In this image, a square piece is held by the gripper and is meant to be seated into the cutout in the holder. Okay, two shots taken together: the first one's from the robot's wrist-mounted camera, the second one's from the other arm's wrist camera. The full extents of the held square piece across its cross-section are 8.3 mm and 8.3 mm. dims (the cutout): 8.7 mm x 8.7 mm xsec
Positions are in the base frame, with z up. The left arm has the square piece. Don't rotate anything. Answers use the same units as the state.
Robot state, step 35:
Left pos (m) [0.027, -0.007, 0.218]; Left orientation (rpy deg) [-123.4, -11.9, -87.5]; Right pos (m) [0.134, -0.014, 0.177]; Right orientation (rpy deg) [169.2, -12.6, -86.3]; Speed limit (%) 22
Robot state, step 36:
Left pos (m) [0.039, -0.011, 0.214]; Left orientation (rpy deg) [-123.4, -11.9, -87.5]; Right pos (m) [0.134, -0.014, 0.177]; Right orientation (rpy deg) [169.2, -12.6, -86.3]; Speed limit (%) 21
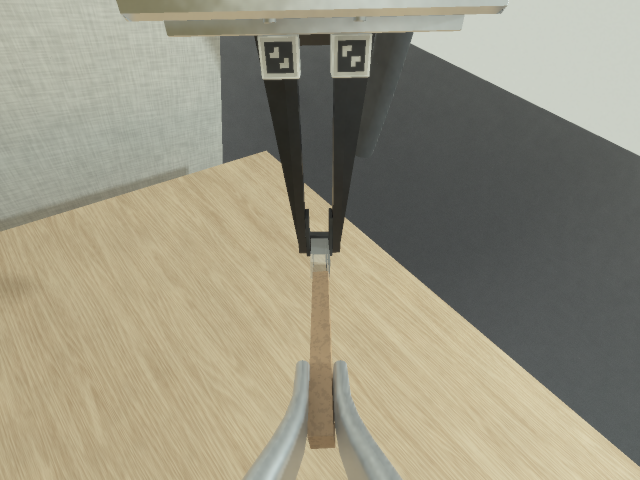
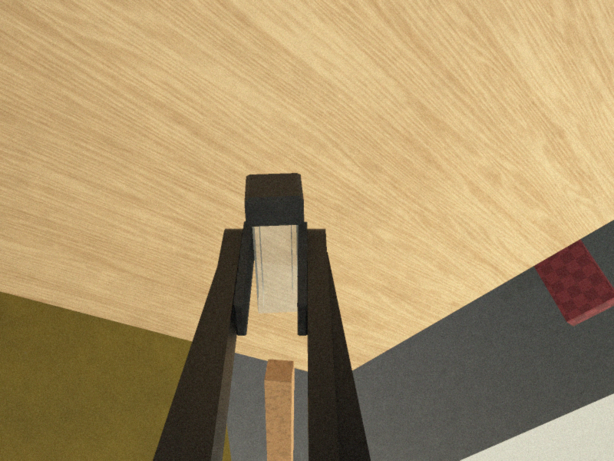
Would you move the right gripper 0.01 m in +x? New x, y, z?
[0.144, -0.014, 0.177]
